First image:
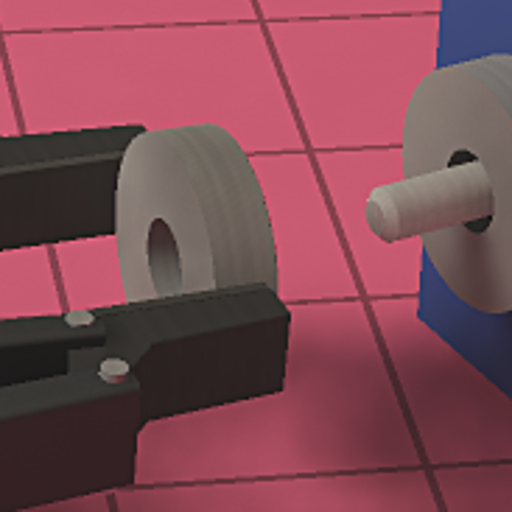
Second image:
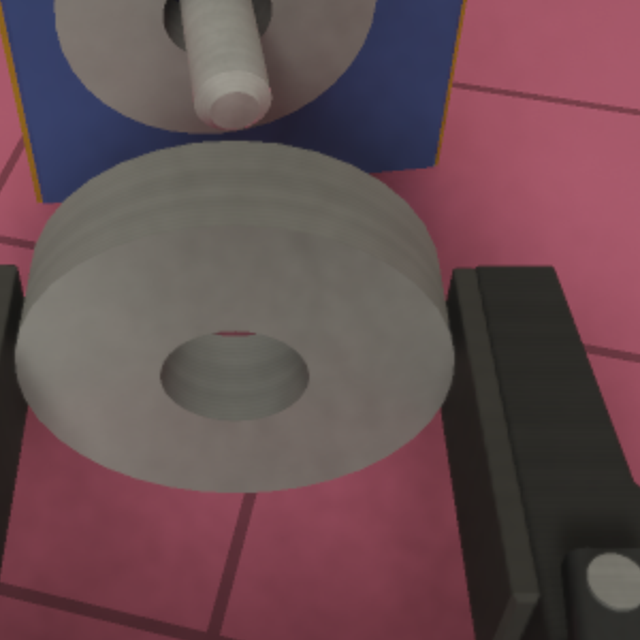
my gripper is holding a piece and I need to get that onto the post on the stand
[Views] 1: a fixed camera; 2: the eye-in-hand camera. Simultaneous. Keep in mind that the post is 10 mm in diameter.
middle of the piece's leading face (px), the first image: (226, 252)
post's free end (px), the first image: (374, 217)
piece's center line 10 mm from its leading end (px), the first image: (172, 260)
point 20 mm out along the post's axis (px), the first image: (276, 244)
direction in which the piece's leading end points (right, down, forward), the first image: [0.91, -0.19, 0.38]
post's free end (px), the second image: (234, 111)
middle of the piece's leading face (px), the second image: (235, 292)
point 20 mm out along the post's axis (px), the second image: (255, 228)
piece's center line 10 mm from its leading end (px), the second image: (234, 365)
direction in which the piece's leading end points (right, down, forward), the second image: [0.00, -0.72, 0.70]
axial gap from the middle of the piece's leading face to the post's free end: 28.1 mm
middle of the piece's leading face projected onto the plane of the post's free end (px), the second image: (209, 120)
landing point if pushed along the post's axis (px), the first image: (364, 214)
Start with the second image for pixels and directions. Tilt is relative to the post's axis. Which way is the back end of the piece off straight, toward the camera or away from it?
Toward the camera, by 3.1°.
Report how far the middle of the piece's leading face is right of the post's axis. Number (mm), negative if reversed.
-3.4
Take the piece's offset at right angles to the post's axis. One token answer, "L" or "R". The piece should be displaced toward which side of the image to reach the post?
R
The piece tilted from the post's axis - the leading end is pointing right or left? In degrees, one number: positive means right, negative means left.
6.8
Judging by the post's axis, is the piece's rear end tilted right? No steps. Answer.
no
